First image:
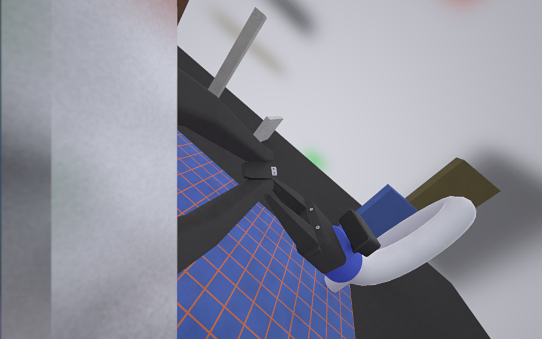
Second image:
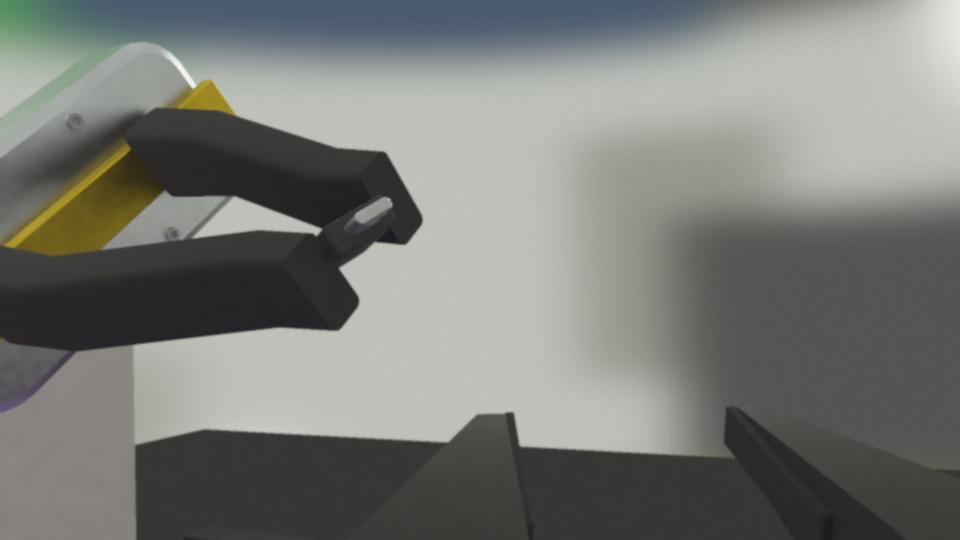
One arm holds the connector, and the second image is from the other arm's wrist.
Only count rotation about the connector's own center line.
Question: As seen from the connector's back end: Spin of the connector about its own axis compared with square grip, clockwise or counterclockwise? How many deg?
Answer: 17 degrees counterclockwise

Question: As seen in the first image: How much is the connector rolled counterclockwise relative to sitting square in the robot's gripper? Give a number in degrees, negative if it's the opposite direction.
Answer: 17

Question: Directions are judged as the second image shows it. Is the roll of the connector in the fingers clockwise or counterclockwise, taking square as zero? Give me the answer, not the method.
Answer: clockwise

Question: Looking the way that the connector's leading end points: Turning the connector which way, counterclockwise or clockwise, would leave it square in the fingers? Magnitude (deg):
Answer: 17 degrees clockwise
